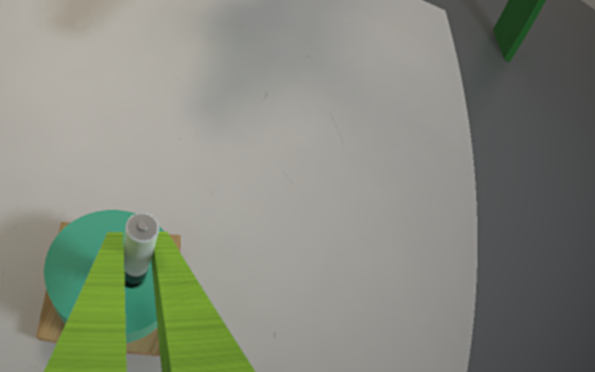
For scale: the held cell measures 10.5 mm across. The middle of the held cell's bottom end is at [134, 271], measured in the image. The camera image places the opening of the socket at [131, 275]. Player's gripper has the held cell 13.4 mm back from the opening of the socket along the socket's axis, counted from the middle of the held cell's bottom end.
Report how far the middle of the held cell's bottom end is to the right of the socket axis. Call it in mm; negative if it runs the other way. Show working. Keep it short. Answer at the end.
Tip at [134, 271], socket at [131, 275]
Gap along the axis ≈ 13.4 mm
Pushed straight in, it lands at [132, 282]
Its miss has a component of 2.4 px right
Scale that way ≈ 2.3 px/mm
Offset = 2.4 / 2.3 = 1.0 mm
Answer: 1.0

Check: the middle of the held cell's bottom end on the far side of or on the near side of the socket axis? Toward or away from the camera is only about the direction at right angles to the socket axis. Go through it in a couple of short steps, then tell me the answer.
Tip at [134, 271], socket at [131, 275]
Gap along the axis ≈ 13.4 mm
Pushed straight in, it lands at [132, 282]
Its miss has a component of 6.0 px to the near side
Scale that way ≈ 2.1 px/mm
Offset = 6.0 / 2.1 = 2.9 mm
Answer: near side

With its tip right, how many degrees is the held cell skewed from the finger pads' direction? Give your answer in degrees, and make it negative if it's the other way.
-1

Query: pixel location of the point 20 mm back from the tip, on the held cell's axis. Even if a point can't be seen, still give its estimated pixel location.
[137, 254]

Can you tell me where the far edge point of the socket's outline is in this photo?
[132, 264]

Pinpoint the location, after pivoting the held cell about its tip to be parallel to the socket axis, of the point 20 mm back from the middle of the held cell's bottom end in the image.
[136, 253]
